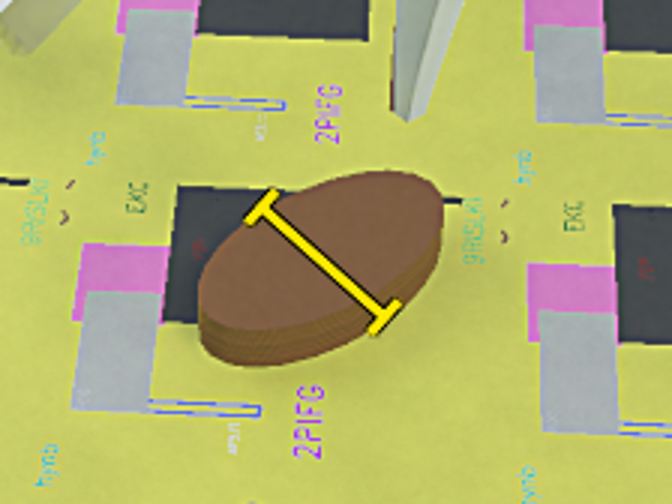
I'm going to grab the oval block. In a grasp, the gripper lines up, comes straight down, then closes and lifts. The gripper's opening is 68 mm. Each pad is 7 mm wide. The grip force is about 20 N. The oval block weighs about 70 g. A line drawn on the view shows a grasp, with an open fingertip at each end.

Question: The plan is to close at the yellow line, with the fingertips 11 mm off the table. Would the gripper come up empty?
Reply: No
